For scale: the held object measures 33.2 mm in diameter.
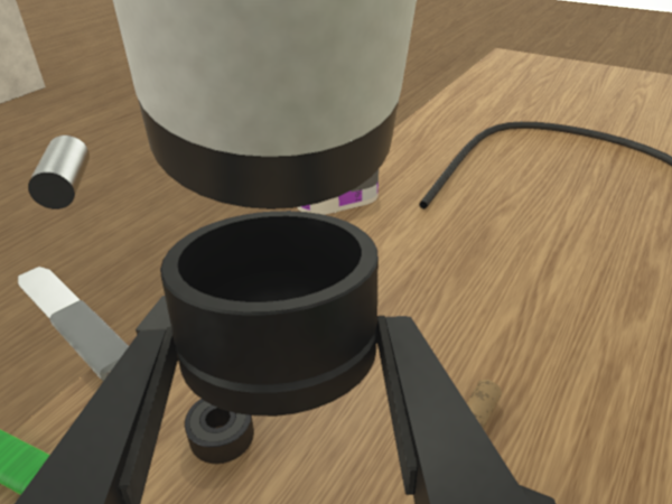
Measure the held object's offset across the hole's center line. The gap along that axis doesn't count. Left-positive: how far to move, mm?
2.0 mm

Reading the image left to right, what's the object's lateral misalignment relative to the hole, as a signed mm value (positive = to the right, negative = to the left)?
+2.0 mm

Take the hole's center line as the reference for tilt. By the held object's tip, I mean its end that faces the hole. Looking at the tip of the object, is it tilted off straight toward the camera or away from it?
Away

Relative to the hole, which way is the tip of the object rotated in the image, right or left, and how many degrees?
Left, 2 degrees

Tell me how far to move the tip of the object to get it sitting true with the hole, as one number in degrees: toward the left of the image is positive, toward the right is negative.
-2°

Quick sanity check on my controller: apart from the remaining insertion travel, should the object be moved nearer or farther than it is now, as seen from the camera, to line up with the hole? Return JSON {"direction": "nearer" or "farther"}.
{"direction": "farther"}

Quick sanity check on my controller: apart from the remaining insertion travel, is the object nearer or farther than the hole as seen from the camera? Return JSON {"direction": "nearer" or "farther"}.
{"direction": "nearer"}

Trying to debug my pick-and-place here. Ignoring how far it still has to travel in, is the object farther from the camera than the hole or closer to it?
Closer
